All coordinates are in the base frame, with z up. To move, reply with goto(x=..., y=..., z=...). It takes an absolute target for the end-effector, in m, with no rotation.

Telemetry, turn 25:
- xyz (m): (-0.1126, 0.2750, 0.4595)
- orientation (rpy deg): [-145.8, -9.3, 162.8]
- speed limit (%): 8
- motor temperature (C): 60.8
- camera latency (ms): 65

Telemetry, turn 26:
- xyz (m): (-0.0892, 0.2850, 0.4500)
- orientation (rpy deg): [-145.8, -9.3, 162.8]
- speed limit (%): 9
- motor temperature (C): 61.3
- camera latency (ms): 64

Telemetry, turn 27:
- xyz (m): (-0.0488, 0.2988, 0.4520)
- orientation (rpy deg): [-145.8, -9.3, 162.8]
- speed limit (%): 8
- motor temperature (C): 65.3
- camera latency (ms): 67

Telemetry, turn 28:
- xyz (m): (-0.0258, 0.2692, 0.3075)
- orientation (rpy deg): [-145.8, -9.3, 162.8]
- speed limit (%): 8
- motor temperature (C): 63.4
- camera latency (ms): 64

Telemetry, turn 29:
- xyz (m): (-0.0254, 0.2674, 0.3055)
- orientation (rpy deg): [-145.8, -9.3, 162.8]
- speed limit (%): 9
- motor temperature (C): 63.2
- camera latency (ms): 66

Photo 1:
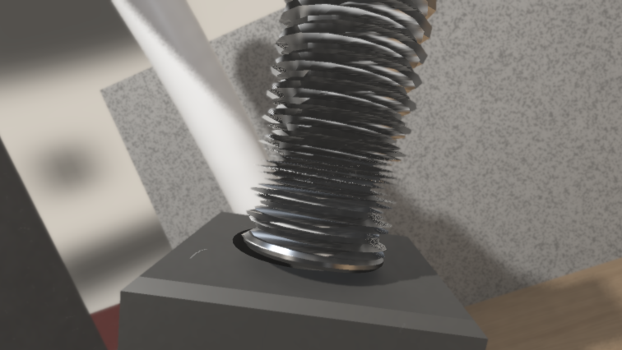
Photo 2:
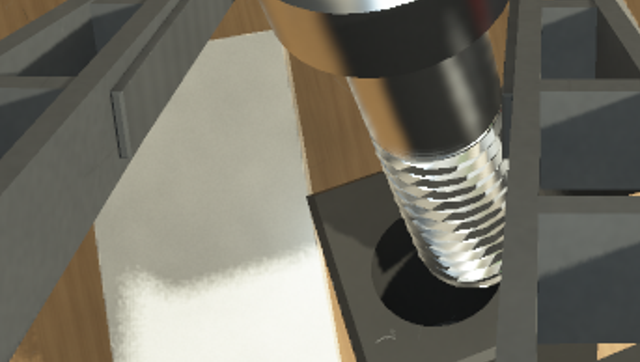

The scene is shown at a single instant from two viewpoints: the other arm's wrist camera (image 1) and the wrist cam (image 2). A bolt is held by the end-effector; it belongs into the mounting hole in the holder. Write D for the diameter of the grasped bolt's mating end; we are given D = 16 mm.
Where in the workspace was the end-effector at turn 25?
(-0.1126, 0.2750, 0.4595)
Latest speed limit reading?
9%
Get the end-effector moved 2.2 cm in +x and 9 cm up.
goto(x=-0.0034, y=0.2674, z=0.3955)
